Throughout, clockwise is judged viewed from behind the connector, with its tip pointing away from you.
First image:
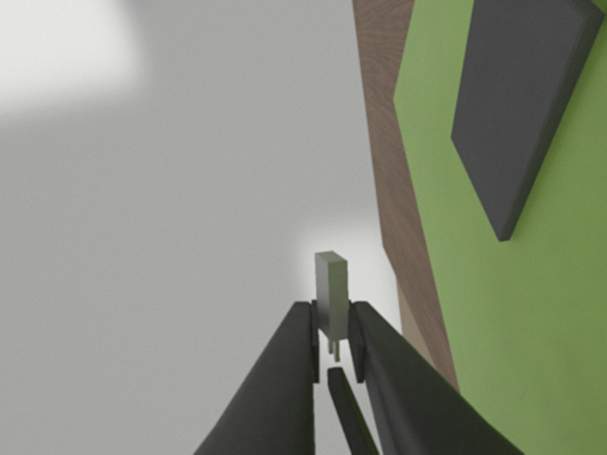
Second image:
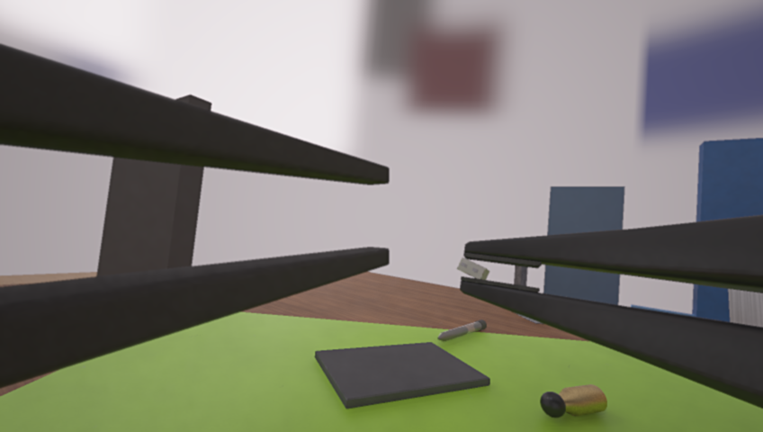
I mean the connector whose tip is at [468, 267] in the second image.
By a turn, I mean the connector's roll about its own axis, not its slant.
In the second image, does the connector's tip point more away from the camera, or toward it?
Toward

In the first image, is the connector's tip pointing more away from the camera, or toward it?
Away

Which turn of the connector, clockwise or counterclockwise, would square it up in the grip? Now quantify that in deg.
Clockwise, 18 deg
